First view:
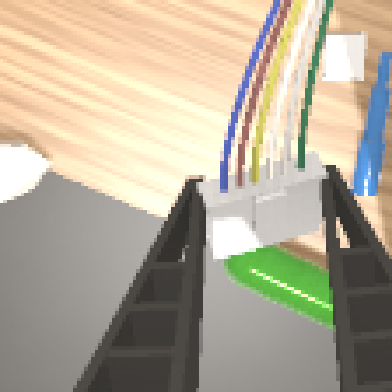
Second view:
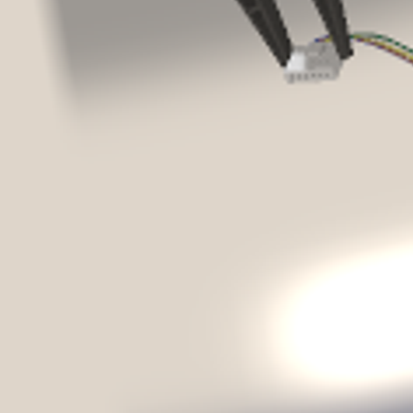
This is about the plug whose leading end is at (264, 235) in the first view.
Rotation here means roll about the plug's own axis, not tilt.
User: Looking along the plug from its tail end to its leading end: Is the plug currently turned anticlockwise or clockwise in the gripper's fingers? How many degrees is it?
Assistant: 16 degrees anticlockwise

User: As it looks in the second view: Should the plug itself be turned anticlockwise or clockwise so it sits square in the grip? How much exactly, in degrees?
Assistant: 16 degrees anticlockwise

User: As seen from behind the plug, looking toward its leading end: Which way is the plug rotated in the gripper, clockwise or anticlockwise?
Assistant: Anticlockwise

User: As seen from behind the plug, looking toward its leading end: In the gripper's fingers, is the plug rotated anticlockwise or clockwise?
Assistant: Anticlockwise
